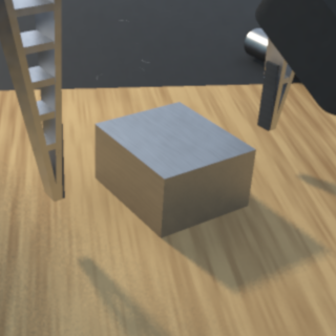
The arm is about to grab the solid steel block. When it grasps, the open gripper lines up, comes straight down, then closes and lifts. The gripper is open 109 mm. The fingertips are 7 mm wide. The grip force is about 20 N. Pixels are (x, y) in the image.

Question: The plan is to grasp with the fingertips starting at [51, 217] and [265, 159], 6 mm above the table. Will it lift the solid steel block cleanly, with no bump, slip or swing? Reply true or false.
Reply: true
